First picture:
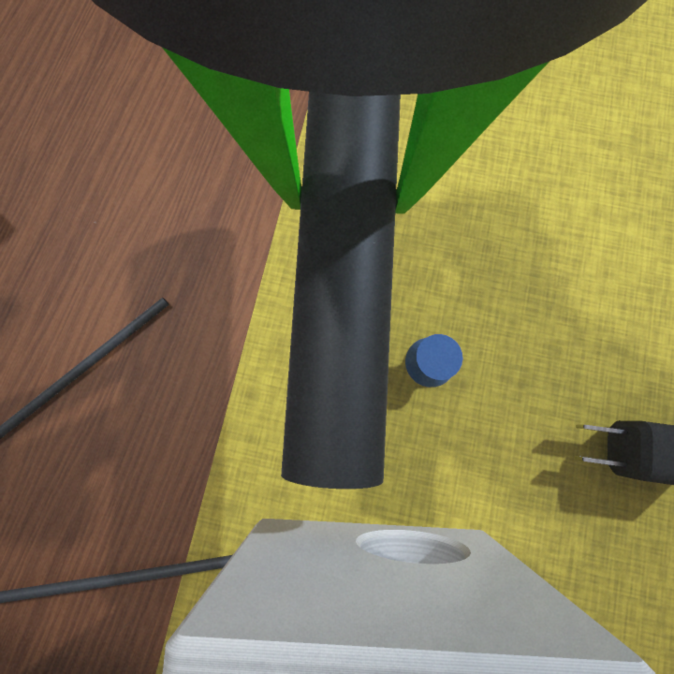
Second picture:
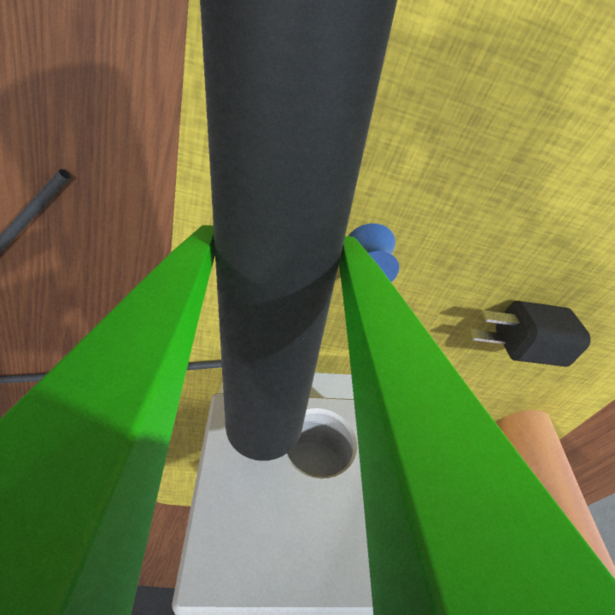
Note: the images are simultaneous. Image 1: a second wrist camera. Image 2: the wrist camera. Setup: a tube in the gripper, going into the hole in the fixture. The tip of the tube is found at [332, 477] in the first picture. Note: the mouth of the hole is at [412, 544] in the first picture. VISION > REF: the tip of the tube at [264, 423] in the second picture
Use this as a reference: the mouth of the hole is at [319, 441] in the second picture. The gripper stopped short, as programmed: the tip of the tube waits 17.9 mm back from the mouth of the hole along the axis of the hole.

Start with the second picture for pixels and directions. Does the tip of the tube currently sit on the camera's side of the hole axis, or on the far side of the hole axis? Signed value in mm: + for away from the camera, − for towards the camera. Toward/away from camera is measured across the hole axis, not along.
-6.8

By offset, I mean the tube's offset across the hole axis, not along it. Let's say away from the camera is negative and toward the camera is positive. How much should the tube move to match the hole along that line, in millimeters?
-6.8 mm

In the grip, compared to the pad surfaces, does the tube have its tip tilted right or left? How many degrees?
left, 1°

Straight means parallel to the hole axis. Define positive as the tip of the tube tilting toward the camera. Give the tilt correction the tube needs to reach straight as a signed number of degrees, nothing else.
3
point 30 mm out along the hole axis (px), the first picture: [413, 437]
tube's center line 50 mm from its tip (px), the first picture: [342, 305]
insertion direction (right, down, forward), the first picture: [-0.05, 0.98, -0.18]
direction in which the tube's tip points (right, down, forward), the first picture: [-0.06, 0.99, -0.12]
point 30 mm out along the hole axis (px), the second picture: [329, 399]
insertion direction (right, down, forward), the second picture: [-0.11, 0.74, 0.67]
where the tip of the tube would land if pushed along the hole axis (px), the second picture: [262, 447]
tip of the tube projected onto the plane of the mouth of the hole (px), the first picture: [328, 543]

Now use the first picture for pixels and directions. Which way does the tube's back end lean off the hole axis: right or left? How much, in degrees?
right, 1°

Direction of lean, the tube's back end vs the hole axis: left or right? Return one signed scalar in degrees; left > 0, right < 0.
-1
